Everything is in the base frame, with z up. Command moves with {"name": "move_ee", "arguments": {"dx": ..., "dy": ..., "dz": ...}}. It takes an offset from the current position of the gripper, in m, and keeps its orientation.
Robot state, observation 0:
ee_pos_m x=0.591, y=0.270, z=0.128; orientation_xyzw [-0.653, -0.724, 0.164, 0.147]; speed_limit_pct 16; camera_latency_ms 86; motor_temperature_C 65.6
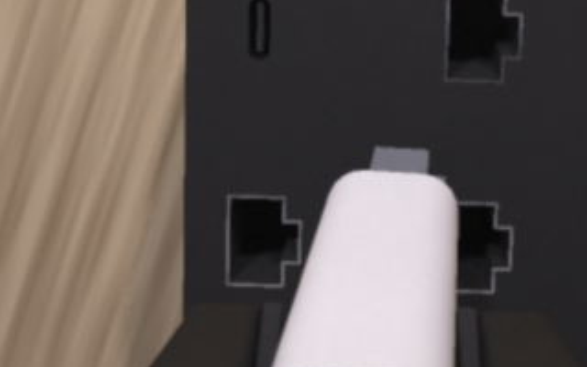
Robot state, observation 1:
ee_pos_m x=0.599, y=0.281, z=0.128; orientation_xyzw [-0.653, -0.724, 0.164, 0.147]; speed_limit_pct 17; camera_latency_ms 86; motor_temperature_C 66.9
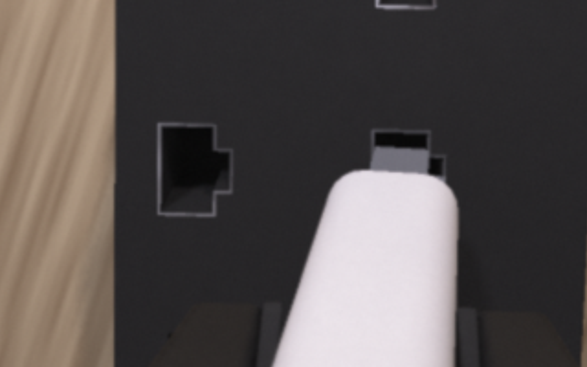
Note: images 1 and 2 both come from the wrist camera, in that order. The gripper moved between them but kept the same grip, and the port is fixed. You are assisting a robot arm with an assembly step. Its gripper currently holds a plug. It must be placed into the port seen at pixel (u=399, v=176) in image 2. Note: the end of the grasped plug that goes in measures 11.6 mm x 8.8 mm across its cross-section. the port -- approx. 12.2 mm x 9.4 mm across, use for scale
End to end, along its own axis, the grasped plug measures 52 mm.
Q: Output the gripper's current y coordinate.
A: 0.281 m

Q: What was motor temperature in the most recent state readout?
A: 66.9 C

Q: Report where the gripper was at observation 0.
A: x=0.591, y=0.270, z=0.128
